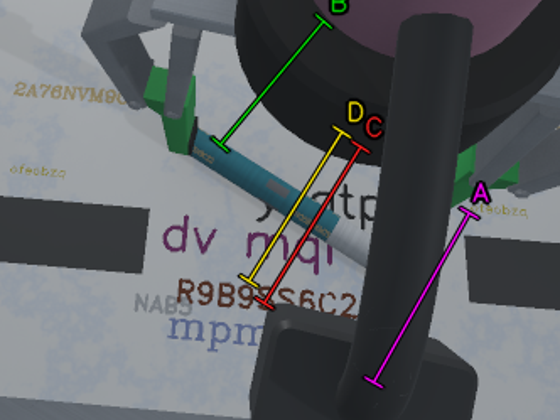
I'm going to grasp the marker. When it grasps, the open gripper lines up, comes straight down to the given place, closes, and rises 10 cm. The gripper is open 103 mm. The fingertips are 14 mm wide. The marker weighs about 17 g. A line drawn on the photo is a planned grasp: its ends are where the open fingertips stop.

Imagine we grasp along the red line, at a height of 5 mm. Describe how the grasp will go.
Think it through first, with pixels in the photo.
Open fingertips: [264, 303] and [360, 146]
Way in: clear.
The fingers overlap it by 11 mm from their tips.
Width at the pads: 15 mm
Once gripped, the pads press on it head-on.
Weight: about 17 g
Center of mass: [284, 198], 20 mm horizontally from the middle of where it's gripped
The pads can hold that.
Answer: It's held firmly, and lifts cleanly.
